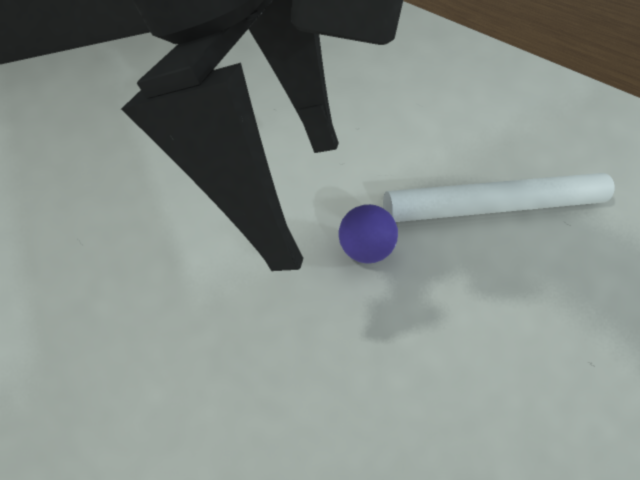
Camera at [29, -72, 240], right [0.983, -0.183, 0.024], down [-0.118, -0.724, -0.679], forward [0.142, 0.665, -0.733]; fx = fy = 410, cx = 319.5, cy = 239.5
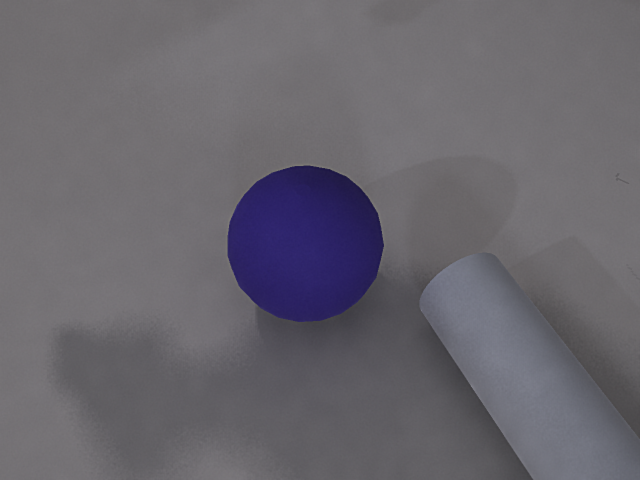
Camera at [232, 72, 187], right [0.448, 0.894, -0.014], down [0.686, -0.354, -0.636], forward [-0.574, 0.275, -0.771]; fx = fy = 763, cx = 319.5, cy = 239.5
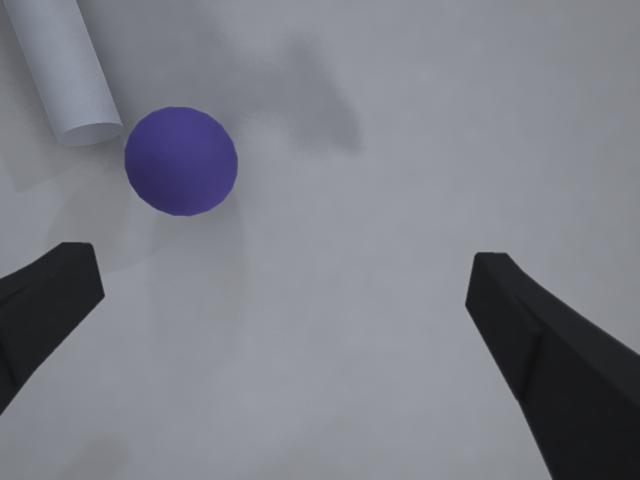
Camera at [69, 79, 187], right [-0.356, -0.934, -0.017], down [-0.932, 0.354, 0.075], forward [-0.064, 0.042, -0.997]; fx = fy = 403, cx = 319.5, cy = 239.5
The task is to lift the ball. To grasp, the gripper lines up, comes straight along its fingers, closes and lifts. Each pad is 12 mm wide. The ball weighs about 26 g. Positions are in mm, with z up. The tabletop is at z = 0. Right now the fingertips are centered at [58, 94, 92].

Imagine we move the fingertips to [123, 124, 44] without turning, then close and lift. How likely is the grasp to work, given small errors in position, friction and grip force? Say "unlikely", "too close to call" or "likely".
unlikely

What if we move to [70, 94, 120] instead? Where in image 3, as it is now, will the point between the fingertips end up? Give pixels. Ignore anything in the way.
[240, 239]

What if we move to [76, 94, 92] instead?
[255, 207]

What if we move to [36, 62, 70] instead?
[422, 296]

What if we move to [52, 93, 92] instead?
[296, 300]

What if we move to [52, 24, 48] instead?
[493, 201]

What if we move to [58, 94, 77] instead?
[289, 266]

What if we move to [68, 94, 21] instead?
[293, 225]
